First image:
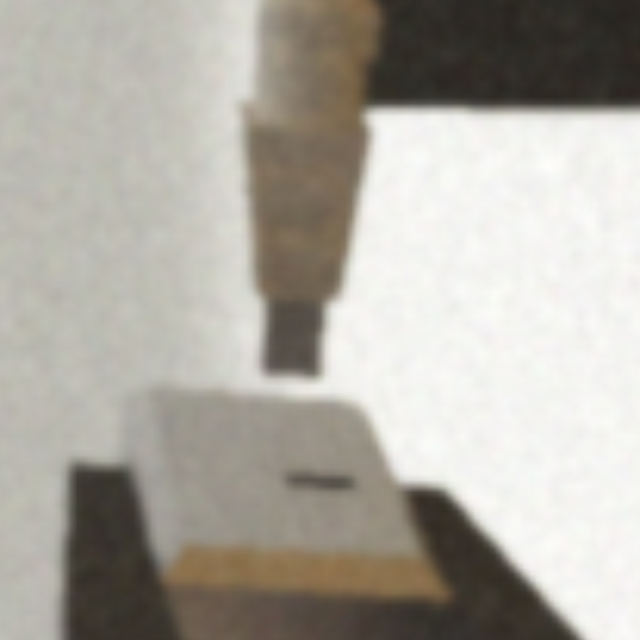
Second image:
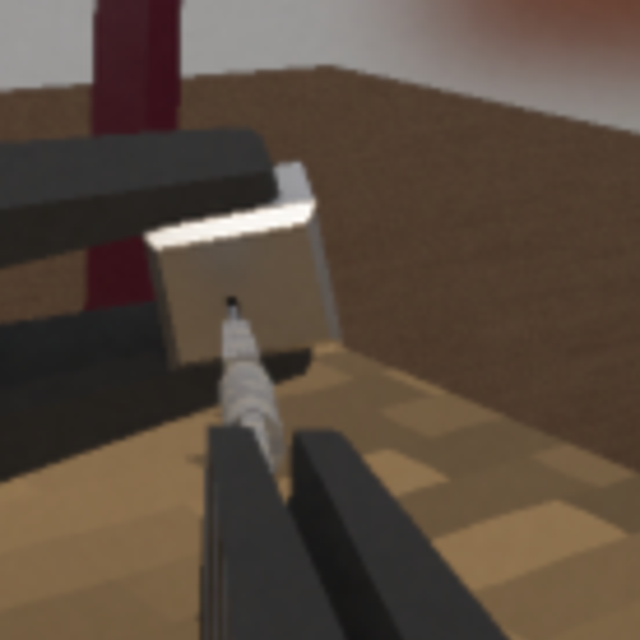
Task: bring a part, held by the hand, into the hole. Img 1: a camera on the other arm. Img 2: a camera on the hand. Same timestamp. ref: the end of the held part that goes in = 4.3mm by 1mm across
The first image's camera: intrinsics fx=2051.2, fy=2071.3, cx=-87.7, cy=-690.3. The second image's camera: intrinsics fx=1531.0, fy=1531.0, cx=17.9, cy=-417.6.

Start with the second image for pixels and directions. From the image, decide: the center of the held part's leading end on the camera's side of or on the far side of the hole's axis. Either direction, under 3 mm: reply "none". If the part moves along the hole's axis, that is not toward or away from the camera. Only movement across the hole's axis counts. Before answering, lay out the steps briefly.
The second image: tip at [235, 322], hole at [234, 316]
The first image: tip at [291, 377], hole at [320, 481]
Let g be the gap along the axis, d the offset away from the second image's camera, and s the offset to the right in the second image
s ≈ -0.1 mm
In the second image it looks 0.8 mm out along the axis: 0.42 g + 0.91 d = 0.8
In the first image it looks 5.8 mm out along the axis: 0.89 g + 0.09 d + 0.45 s = 5.8
Solving: g = 6.8 mm, d = -2.3 mm
Answer: none
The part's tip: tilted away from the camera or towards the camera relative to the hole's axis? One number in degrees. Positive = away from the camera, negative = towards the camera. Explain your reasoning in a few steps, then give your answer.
Tip at [235, 322]
20 mm back along its center line: [249, 406]
If it were straight, that would be at [249, 406]
The difference has a component of 0.0 px away from the camera
At about 9.08 px/mm, that's 0.0 / 9.08 = 0.0 mm
Its tail end leans asin(0.0 / 20) = 0° that way
Answer: 0
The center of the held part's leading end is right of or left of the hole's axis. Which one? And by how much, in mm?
Left, 0.1 mm
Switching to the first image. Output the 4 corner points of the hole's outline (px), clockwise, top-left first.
[283, 474], [352, 477], [357, 489], [287, 485]
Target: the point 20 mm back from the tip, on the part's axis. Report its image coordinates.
[307, 75]
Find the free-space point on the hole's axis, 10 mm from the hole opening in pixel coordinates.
[328, 330]
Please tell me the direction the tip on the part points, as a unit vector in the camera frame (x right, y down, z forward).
[-0.06, 1.00, -0.01]
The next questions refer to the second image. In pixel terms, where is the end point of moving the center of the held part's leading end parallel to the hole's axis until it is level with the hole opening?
[230, 298]
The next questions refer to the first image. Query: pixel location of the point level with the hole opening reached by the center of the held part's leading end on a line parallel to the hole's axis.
[285, 479]
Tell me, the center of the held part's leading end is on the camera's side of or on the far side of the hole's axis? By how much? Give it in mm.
Camera's side, 0.5 mm
